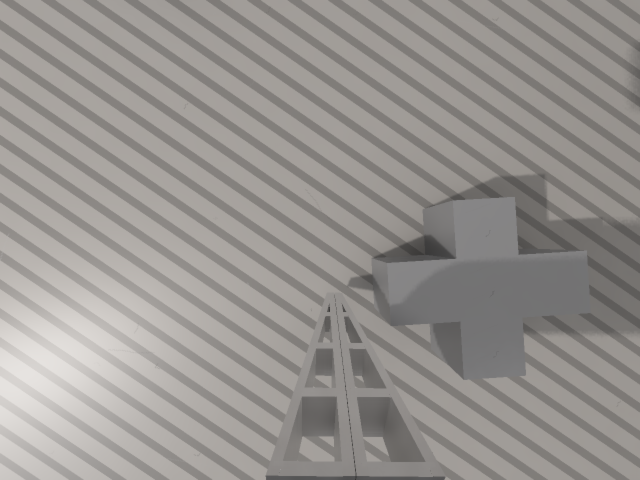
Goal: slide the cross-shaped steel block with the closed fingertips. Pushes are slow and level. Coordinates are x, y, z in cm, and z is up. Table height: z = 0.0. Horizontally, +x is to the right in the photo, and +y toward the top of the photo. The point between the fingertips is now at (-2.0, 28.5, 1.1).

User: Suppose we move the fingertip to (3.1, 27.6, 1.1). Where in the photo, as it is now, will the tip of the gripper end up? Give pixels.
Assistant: (432, 312)

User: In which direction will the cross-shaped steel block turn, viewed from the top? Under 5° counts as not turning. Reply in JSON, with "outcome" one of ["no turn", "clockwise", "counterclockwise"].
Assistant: {"outcome": "counterclockwise"}
